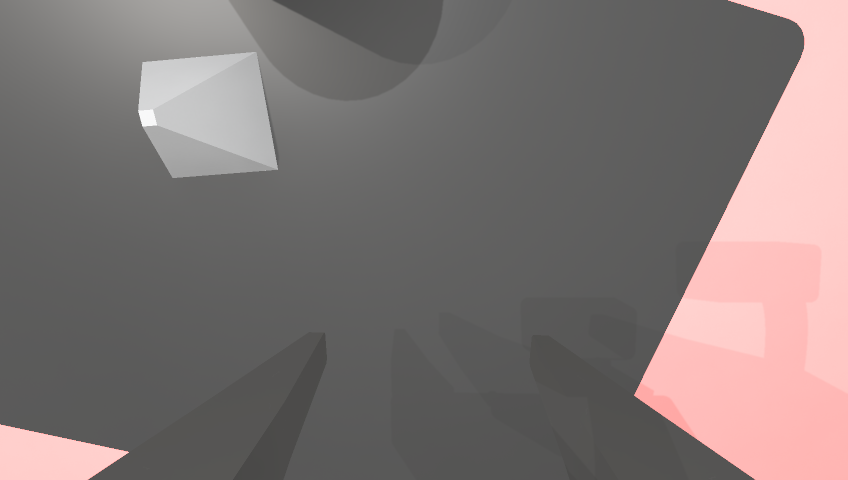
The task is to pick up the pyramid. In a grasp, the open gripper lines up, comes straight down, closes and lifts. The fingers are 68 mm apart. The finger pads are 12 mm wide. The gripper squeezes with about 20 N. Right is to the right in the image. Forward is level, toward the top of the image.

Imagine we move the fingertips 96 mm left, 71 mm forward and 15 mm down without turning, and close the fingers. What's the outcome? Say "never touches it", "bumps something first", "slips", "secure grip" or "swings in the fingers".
never touches it

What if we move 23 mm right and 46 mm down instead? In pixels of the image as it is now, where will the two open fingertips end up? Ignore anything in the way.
(404, 290) and (558, 292)

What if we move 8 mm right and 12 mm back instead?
(350, 377) and (550, 380)

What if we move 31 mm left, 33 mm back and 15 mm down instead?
(262, 397) and (435, 400)
